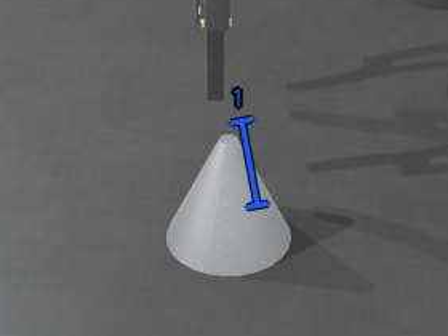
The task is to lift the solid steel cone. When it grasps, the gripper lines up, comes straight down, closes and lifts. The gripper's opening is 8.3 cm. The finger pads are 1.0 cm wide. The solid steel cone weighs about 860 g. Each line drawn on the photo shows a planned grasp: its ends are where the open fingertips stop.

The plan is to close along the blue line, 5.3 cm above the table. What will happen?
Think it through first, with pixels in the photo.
Open fingertips: (241, 121) and (257, 205)
Way in: clear.
The fingers overlap it by 1.0 cm from their tips.
They meet a corner or a slope.
That's too steep for friction to hold.
Answer: It slips out of the fingers as they lift.
